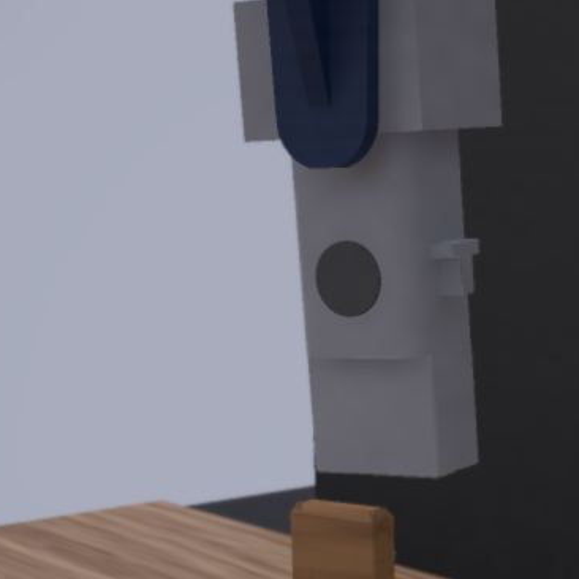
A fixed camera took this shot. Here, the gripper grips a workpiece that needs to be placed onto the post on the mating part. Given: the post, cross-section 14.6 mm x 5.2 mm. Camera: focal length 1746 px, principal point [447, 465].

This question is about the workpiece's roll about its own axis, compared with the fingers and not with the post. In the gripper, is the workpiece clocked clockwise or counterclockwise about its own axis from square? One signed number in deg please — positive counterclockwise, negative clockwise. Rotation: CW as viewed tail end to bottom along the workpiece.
-8
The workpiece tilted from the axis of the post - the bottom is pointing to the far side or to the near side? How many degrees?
1° to the far side
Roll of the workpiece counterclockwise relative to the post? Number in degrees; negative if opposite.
+3
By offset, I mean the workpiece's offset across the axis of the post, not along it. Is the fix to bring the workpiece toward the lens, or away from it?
Toward the lens, 10.6 mm.
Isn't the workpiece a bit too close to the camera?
No
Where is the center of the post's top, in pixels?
[341, 505]
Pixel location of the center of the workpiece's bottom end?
[397, 467]
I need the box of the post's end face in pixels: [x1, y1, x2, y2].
[294, 498, 388, 512]
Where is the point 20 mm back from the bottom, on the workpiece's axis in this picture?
[387, 330]
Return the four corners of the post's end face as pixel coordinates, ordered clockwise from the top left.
[294, 503], [312, 498], [388, 507], [371, 512]
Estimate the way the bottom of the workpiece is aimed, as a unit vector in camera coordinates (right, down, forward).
[0.06, 0.98, 0.19]
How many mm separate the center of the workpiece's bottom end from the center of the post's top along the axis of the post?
3.2 mm
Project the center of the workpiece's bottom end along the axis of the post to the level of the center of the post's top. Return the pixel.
[397, 489]
